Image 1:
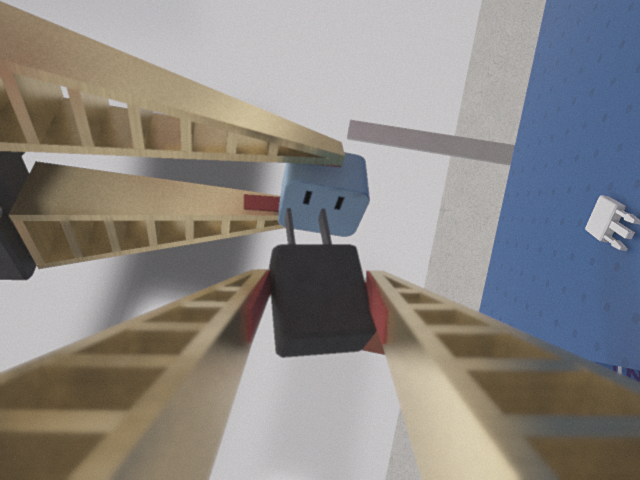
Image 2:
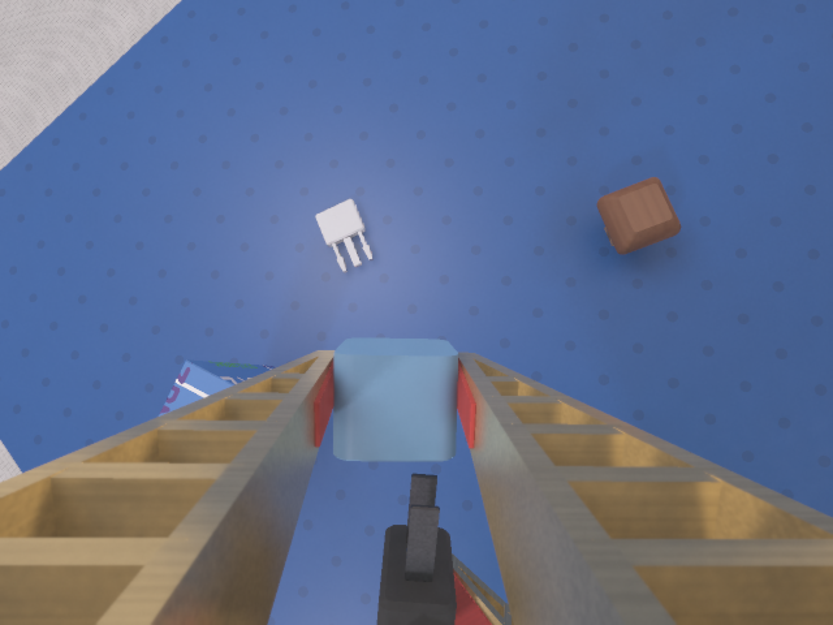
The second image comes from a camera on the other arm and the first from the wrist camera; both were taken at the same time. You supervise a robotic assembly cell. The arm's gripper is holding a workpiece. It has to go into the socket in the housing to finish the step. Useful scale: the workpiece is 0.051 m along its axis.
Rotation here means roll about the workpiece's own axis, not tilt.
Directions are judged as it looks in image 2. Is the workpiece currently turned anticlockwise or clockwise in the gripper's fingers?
anticlockwise
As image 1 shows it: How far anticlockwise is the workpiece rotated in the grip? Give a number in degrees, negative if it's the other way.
-11
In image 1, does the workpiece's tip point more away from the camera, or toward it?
away
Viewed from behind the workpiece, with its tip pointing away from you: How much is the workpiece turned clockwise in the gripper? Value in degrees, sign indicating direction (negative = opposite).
11
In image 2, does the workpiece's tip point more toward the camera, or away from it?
toward
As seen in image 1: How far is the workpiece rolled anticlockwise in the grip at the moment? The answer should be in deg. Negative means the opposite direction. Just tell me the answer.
-11
